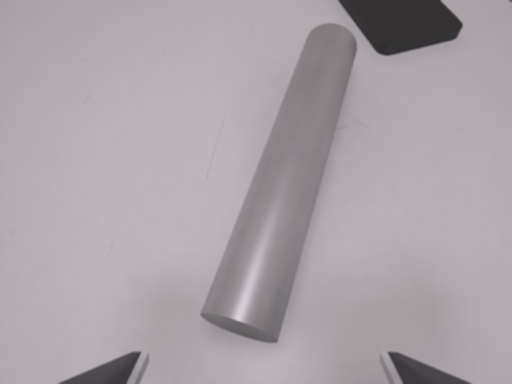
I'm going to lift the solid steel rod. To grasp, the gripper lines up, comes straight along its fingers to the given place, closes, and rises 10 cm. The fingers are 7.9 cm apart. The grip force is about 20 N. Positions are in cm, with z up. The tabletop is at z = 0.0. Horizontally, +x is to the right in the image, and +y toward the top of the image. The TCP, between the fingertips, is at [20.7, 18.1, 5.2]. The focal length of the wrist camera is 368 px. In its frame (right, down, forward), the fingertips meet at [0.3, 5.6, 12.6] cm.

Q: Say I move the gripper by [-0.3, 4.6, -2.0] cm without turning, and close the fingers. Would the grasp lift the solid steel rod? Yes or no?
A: No
